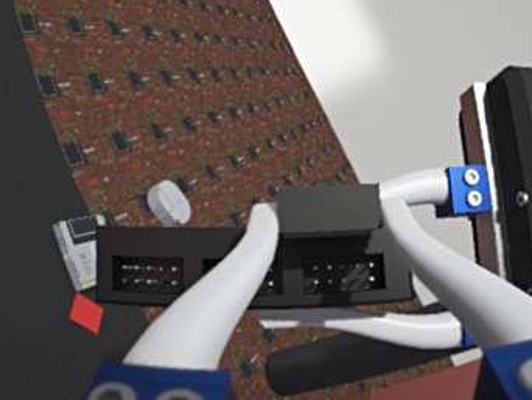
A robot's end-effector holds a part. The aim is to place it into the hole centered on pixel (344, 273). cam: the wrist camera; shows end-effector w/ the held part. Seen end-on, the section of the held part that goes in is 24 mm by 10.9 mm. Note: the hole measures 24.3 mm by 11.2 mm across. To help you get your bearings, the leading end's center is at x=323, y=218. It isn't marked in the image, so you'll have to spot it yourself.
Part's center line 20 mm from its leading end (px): x=329, y=208
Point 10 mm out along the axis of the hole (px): x=346, y=274
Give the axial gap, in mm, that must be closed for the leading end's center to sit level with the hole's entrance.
Unclear when looking along the axis: probably 0 to 9 mm. A look from the side would help.
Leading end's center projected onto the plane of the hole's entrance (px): x=323, y=219
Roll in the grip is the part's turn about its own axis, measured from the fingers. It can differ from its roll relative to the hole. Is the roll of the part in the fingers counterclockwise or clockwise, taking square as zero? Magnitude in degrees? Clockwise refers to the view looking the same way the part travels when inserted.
0 degrees
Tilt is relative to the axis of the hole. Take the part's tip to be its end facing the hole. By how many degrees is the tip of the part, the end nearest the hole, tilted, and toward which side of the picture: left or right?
3° to the left
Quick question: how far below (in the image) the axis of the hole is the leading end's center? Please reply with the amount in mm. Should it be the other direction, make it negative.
-16.2
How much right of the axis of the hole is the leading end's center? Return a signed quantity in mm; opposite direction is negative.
-6.2
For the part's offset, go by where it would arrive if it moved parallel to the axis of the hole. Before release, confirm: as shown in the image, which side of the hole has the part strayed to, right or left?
Left
